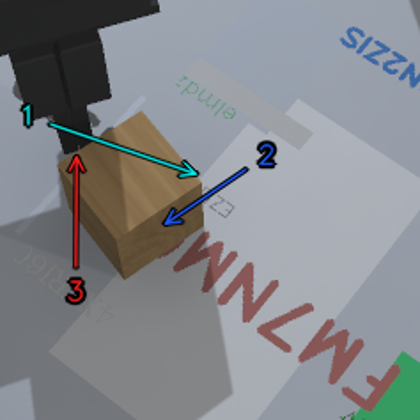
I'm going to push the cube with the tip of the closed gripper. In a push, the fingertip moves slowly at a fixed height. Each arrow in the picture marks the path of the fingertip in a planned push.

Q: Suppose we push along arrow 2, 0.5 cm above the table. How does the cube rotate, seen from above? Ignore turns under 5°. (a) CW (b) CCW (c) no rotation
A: a
